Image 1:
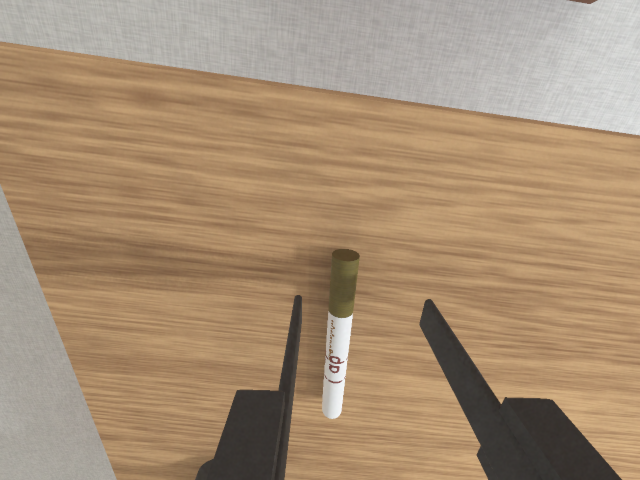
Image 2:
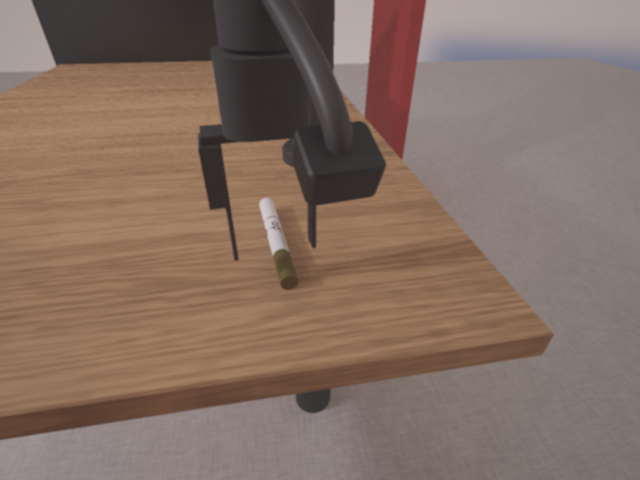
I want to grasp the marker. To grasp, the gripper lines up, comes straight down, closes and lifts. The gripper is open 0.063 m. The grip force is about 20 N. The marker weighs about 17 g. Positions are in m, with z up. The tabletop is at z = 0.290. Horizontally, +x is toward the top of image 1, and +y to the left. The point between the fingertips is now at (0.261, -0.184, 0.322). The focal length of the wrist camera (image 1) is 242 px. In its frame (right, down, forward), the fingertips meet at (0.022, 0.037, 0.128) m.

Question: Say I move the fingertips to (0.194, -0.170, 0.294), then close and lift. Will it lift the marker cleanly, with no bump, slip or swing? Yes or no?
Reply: Yes
